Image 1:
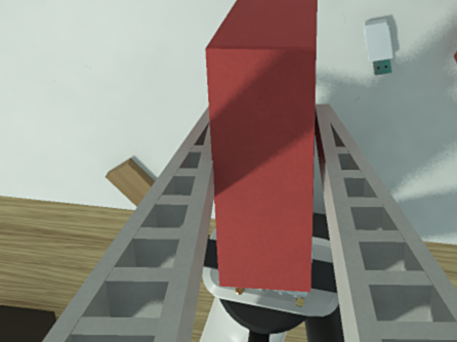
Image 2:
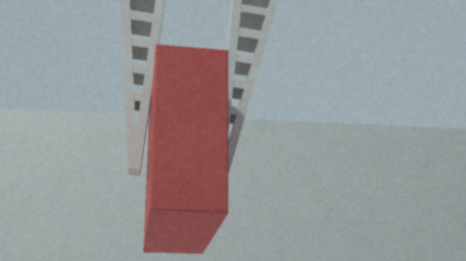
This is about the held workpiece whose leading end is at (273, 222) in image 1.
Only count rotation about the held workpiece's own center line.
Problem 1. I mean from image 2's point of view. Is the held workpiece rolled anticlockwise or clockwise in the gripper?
anticlockwise
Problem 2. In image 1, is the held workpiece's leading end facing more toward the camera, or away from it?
away
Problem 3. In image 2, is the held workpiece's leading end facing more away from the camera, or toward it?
toward
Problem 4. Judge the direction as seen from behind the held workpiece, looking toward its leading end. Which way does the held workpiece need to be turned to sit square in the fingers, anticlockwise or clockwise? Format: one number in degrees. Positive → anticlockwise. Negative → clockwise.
5
